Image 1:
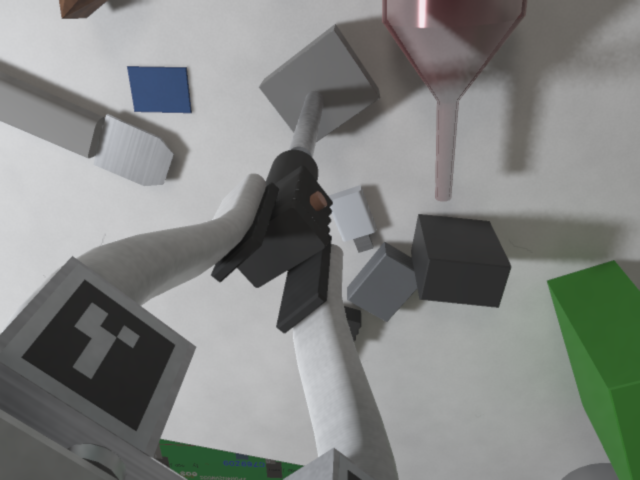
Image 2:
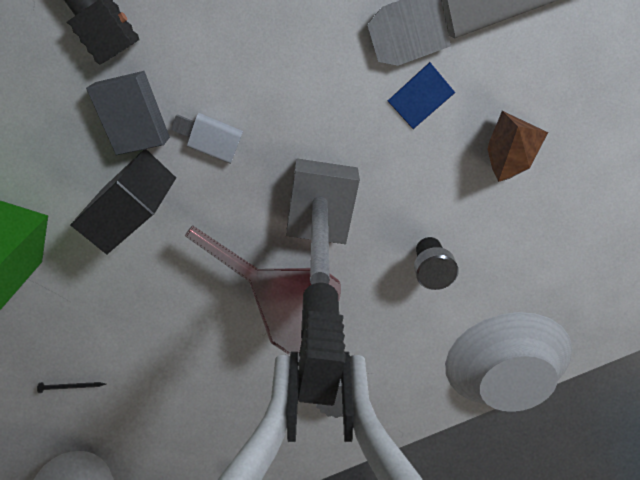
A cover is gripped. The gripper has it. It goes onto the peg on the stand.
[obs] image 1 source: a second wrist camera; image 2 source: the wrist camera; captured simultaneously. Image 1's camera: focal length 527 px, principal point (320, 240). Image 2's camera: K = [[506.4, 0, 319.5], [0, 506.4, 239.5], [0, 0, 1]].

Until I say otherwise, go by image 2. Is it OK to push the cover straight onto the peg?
Yes. It's lined up and straight, so push it straight on.
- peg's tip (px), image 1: (299, 158)
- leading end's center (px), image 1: (294, 172)
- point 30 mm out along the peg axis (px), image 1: (287, 202)
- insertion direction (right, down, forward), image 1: [0.06, -0.49, 0.87]
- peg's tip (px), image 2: (319, 280)
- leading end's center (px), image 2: (320, 296)
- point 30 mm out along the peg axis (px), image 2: (319, 331)
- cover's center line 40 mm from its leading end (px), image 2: (320, 376)
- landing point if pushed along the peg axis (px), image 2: (320, 280)
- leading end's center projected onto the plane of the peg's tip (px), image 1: (298, 158)
